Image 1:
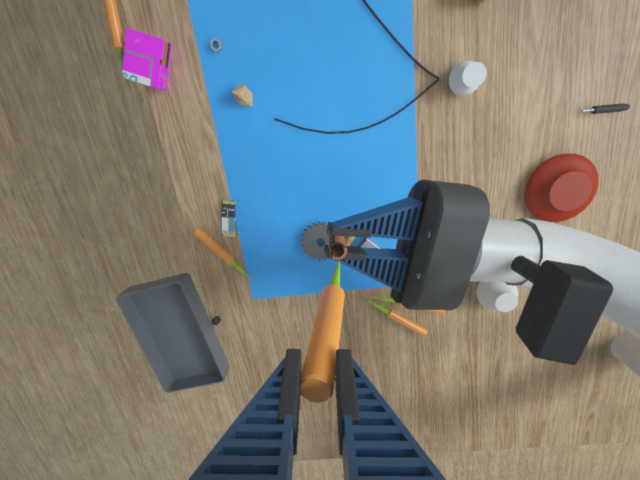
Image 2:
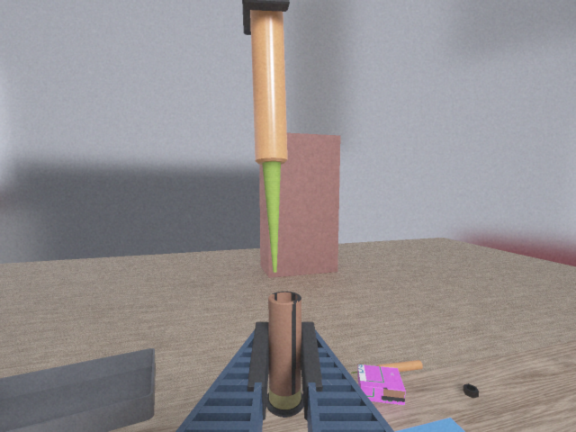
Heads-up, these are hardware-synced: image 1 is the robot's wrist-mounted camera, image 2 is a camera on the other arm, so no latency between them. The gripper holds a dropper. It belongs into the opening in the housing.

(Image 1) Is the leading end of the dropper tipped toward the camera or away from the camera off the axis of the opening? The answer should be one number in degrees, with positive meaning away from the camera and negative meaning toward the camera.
-1
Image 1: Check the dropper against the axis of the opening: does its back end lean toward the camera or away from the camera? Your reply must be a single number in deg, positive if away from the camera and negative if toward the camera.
+1
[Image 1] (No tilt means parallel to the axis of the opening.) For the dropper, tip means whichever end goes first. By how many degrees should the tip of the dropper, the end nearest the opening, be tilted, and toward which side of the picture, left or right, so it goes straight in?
5° to the left
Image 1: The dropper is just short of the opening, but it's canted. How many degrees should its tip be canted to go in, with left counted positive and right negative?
+5°
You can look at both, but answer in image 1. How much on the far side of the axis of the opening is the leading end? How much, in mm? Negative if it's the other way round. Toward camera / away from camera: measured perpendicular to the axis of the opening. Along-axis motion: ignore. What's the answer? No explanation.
+4.2
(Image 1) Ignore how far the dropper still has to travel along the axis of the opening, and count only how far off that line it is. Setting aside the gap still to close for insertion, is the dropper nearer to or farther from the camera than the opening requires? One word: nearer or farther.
farther
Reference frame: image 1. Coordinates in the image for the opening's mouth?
(337, 251)
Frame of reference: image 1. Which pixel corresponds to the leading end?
(338, 262)
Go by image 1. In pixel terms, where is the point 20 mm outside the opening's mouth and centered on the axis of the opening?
(337, 261)
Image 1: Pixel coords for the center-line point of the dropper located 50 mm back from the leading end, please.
(332, 299)
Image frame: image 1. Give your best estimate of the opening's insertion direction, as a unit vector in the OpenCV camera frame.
[0.05, -0.33, 0.94]
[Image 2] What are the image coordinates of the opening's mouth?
(284, 296)
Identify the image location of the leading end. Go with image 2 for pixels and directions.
(274, 271)
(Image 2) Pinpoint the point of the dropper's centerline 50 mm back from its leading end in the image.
(270, 146)
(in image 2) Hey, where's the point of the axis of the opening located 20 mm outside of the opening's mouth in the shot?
(284, 249)
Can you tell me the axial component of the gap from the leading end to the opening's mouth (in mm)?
11.0 mm
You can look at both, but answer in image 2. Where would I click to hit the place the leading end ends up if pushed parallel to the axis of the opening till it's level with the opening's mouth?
(275, 298)
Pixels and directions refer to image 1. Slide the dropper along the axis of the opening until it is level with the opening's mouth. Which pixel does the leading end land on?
(338, 256)
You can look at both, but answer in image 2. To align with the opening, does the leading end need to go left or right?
Right
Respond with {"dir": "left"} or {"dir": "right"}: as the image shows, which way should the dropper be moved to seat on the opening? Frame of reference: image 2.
{"dir": "right"}
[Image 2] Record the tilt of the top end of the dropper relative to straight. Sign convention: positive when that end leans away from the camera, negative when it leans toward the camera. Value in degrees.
5°
